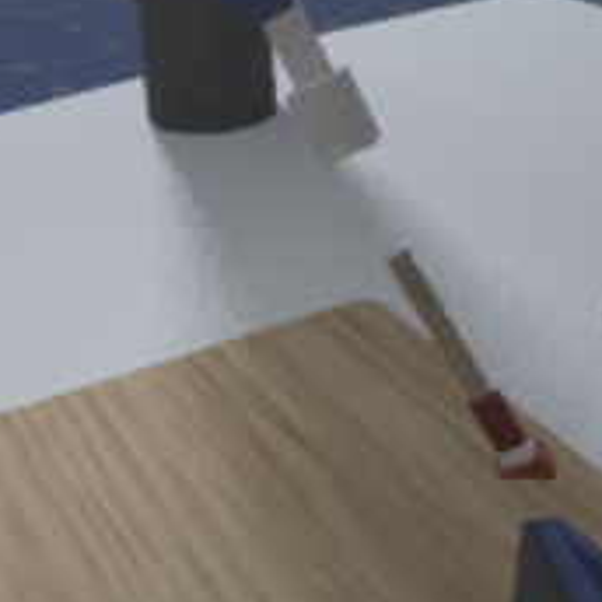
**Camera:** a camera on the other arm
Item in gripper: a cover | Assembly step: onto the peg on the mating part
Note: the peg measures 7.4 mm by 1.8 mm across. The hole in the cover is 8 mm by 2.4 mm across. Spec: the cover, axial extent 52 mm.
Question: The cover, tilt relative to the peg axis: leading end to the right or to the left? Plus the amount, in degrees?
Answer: Left, 5°
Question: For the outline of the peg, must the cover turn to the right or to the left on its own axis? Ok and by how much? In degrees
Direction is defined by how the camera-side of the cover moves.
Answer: Right, 4°
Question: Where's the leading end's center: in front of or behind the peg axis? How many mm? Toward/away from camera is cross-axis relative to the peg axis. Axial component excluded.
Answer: Hard to tell from this view: probably between 3 mm in front and 7 mm behind. A closer look or another angle would help.
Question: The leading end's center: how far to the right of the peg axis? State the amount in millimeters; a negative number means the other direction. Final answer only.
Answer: 4
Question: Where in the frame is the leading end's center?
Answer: [351, 151]
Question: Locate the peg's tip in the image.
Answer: [395, 253]
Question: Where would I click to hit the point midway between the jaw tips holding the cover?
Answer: [277, 11]
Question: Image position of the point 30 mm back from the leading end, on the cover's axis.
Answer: [297, 45]
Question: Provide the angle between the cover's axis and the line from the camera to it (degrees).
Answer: 80°
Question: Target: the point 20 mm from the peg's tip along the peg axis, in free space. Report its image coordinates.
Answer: [357, 191]
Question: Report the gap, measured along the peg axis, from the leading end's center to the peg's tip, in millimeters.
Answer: 30 mm
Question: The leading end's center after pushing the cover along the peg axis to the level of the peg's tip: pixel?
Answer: [409, 246]
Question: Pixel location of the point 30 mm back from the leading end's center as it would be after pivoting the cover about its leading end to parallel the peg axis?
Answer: [288, 52]
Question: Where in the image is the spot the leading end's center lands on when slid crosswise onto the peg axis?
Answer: [336, 159]
